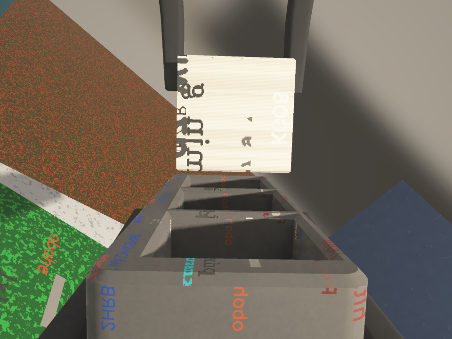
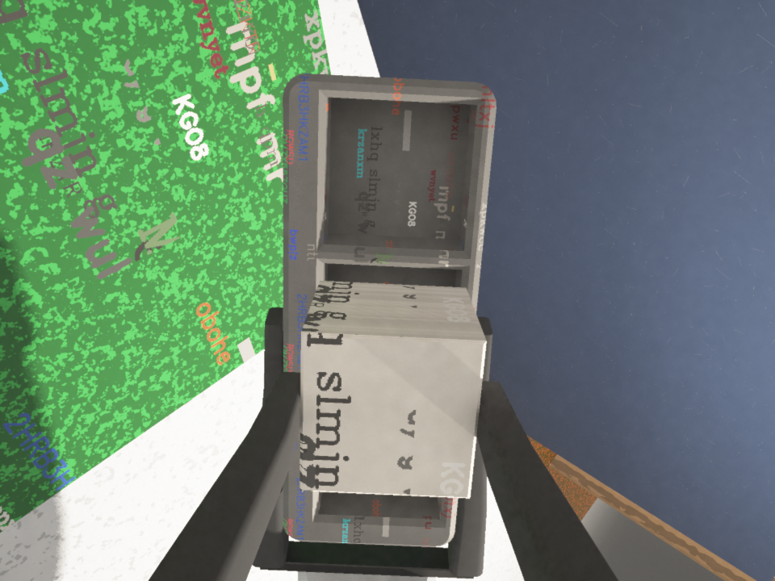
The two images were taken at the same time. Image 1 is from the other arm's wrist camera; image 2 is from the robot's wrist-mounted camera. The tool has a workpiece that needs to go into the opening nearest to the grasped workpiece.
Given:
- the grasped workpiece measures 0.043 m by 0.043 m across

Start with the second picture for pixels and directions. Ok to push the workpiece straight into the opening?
Yes. It's lined up and straight, so push it straight in.
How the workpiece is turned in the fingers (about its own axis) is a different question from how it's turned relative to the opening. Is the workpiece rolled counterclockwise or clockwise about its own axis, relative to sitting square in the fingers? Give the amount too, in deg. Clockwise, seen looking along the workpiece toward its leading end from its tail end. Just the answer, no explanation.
0 degrees
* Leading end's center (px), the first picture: x=231, y=165
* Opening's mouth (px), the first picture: x=230, y=197
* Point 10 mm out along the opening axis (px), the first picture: x=230, y=175
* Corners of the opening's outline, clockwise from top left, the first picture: x=183, y=188, x=272, y=190, x=291, y=210, x=173, y=208
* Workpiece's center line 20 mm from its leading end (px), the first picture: x=232, y=119
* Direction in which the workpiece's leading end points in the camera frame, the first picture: [-0.03, 0.99, 0.11]
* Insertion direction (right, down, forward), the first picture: [-0.03, 0.99, 0.11]
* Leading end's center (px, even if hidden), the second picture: x=389, y=350
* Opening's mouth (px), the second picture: x=389, y=333
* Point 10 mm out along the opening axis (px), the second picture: x=389, y=345
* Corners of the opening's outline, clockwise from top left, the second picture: x=322, y=264, x=463, y=271, x=451, y=397, x=320, y=391
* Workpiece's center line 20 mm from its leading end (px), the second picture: x=389, y=379
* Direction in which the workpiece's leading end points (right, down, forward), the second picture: [0.00, -0.31, 0.95]
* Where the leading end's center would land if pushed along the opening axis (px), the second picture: x=389, y=333
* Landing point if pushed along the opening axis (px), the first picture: x=230, y=197
